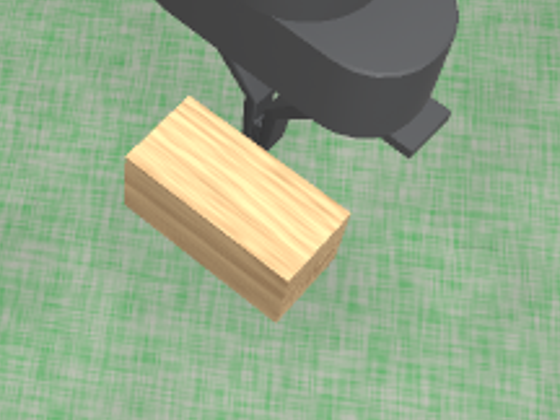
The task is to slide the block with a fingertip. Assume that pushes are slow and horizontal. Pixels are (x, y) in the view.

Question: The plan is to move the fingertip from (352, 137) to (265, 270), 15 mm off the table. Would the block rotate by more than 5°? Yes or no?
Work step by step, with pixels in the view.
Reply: In the view, it goes mostly down.
The center of mass is at (232, 208). Projected to the push's height, it's at (231, 213).
The push's line passes right of the center of mass.
Pushing down, right of the center of mass, turns it clockwise.
Answer: Yes
